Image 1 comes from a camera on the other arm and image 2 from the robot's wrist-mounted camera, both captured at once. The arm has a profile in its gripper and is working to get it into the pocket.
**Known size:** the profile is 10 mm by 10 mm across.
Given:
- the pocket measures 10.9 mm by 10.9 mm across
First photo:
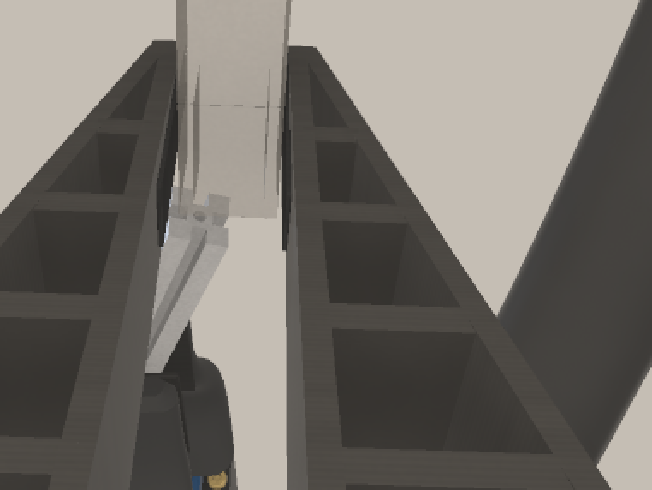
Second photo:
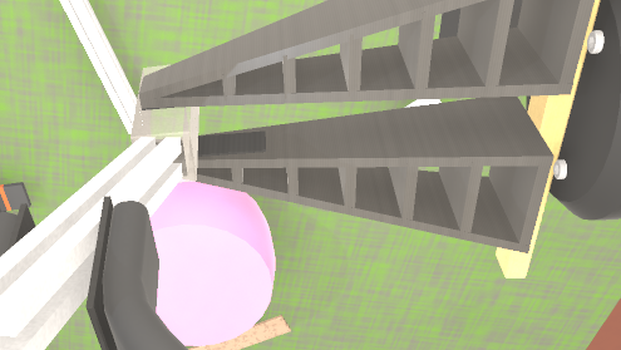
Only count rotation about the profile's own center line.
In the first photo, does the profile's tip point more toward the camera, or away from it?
toward

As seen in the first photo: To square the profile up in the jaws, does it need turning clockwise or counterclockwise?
clockwise
